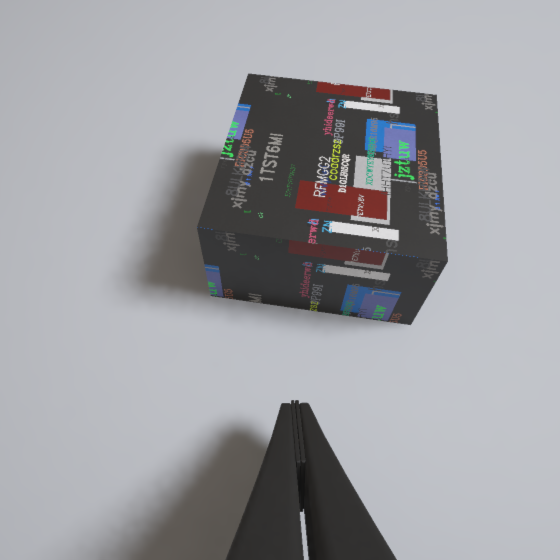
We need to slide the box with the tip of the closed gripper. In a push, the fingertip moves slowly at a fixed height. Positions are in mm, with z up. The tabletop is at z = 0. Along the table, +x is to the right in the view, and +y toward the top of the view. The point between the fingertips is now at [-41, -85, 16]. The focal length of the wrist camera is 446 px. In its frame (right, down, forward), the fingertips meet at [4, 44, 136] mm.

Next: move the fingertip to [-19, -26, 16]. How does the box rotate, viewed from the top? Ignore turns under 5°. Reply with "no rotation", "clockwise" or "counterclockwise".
counterclockwise
